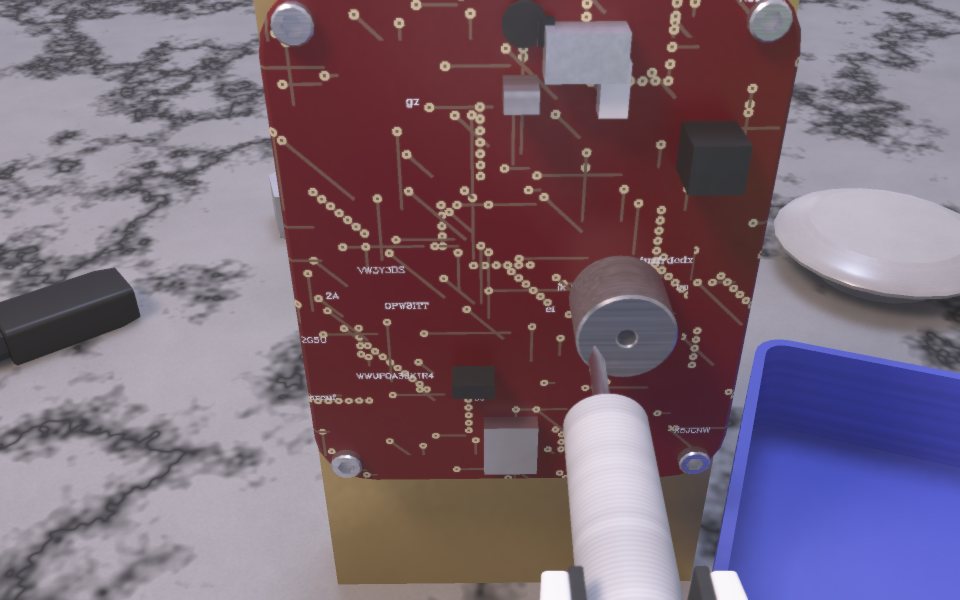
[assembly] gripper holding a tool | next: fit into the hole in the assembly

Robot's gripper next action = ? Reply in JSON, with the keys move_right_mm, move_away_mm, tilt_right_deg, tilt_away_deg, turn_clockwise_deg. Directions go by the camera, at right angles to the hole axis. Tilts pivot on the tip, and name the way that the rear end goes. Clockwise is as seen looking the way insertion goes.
{"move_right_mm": 4.9, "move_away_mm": 3.2, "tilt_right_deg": 2, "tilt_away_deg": 0, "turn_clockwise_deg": 0}

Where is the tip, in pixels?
(594, 346)

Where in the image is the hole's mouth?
(627, 338)

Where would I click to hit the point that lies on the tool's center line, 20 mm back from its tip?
(607, 442)

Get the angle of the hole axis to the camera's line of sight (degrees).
37

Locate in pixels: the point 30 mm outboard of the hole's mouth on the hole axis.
(662, 484)

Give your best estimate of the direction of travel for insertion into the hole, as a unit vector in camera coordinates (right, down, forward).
[-0.01, -0.56, 0.83]

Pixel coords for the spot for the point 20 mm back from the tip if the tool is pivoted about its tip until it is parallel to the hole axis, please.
(612, 441)

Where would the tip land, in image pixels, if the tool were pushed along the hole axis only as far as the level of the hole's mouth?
(591, 328)
